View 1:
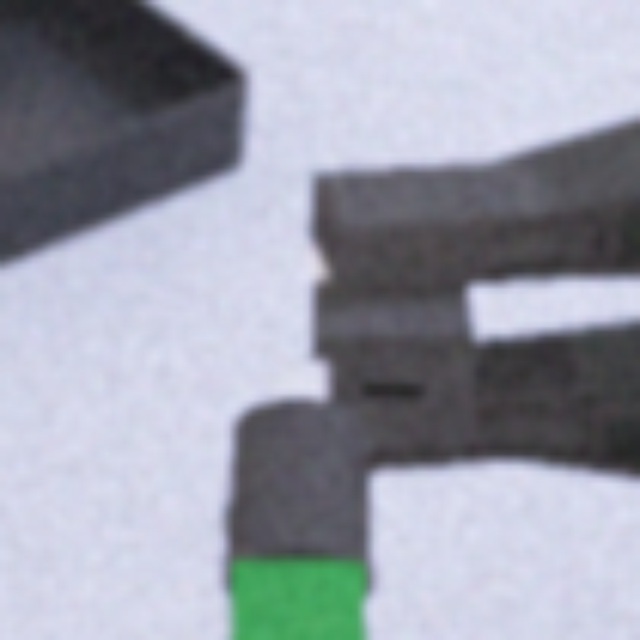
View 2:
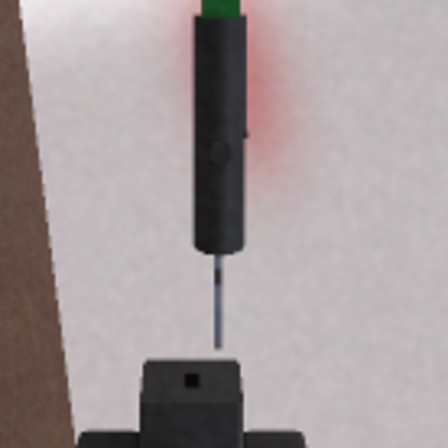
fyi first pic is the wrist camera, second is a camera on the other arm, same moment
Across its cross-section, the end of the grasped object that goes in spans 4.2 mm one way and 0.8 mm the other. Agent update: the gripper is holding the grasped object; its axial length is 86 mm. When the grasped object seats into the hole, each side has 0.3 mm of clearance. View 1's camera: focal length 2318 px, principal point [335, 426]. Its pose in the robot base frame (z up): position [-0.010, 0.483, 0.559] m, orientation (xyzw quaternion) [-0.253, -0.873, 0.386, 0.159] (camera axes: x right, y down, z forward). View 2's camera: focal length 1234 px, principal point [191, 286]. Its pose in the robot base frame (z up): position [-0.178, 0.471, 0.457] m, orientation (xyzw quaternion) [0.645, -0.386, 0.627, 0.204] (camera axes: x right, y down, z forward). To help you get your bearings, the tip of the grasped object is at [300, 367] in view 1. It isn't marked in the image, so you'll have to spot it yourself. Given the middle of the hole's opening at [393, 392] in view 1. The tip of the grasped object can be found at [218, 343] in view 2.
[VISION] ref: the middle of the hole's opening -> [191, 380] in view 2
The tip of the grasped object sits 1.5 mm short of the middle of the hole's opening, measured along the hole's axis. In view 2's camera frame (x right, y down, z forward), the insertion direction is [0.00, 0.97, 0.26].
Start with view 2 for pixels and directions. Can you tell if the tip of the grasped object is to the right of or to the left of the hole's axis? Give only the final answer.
right
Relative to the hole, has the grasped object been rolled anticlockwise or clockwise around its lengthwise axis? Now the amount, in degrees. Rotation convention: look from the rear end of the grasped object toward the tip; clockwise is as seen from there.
Can't tell exactly from this view: probably between 8° clockwise and 21° anticlockwise. I'd look again from closer, or from another side.
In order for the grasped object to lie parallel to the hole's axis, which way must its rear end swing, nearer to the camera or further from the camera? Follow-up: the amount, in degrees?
0°
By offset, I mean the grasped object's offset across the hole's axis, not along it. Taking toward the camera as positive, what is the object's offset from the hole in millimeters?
-7.7 mm
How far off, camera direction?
7.7 mm too far from the camera.
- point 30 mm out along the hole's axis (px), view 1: [407, 577]
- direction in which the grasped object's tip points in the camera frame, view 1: [-0.01, -0.45, 0.89]
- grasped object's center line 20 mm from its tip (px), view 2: [219, 158]
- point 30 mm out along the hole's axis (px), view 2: [191, 82]
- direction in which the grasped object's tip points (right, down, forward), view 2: [0.00, 0.97, 0.26]
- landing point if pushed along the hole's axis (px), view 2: [218, 356]
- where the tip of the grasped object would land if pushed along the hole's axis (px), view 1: [300, 359]
